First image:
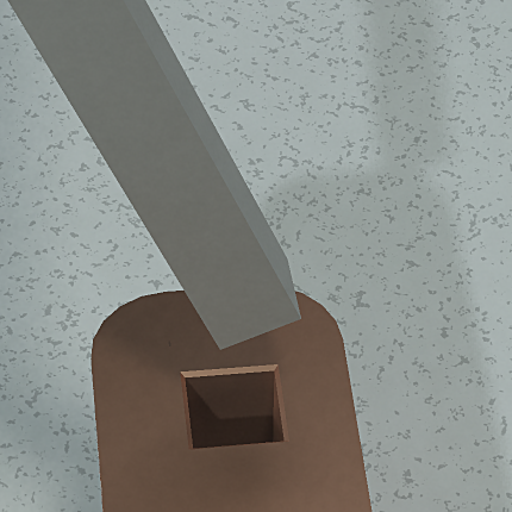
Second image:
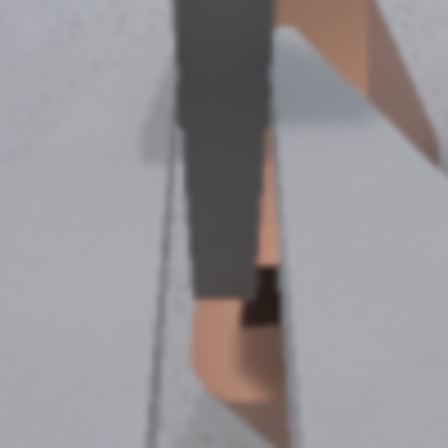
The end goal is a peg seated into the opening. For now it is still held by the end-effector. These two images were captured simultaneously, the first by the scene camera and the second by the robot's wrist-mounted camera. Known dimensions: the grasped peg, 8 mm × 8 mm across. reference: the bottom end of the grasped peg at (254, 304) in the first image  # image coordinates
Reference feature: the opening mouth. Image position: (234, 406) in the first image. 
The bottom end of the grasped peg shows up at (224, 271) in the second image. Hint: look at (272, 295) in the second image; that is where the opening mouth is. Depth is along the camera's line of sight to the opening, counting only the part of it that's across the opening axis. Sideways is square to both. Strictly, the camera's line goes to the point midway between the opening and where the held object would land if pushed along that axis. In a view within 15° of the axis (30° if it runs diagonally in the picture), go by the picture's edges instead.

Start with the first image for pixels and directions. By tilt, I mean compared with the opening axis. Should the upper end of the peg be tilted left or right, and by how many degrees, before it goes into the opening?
Right, 22 degrees

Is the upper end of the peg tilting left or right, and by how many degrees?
Left, 22 degrees

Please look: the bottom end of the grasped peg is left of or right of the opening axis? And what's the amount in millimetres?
1.9 mm right

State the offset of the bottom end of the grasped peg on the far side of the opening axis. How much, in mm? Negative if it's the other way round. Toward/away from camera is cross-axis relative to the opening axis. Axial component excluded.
2.0

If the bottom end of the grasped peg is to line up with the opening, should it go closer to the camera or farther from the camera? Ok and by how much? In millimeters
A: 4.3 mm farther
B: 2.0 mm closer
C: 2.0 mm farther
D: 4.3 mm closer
B

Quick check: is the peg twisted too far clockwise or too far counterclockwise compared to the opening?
counterclockwise

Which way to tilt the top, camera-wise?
Toward the camera.
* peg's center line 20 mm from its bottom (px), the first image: (169, 156)
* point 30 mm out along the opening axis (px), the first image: (233, 188)
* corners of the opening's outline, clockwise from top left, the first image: (184, 374), (274, 368), (284, 438), (193, 445)
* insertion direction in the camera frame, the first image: [-0.05, 0.61, 0.79]
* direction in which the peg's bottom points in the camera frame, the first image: [0.32, 0.59, 0.74]
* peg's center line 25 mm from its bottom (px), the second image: (224, 191)
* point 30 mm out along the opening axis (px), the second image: (187, 195)
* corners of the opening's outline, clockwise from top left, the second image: (244, 269), (303, 263), (301, 321), (240, 326)
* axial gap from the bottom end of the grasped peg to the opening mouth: 12.6 mm
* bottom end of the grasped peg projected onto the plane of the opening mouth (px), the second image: (257, 308)
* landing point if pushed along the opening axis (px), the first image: (253, 389)
